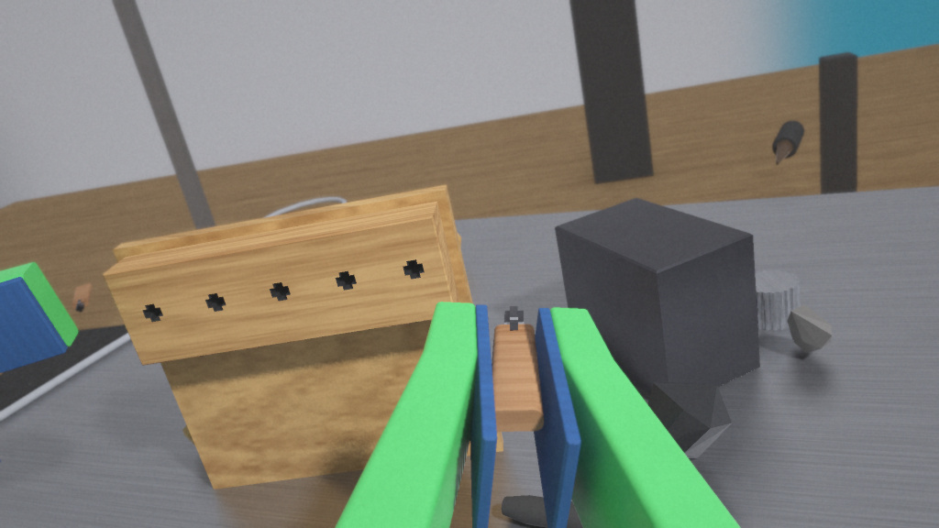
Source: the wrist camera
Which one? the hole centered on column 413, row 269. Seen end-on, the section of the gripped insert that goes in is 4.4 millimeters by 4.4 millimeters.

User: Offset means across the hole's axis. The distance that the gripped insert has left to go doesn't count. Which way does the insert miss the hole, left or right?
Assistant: right

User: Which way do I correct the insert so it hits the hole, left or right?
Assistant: left

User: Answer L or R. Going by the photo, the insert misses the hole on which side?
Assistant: R

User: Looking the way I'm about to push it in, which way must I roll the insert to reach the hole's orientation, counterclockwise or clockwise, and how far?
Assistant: Counterclockwise, 8.1°.

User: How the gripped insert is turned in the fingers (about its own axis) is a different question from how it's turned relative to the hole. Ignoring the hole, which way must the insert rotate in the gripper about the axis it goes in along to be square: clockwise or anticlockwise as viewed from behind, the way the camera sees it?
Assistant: clockwise

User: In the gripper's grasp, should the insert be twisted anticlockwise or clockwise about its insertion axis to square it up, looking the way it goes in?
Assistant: Clockwise

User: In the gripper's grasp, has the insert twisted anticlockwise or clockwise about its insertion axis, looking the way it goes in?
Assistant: Anticlockwise
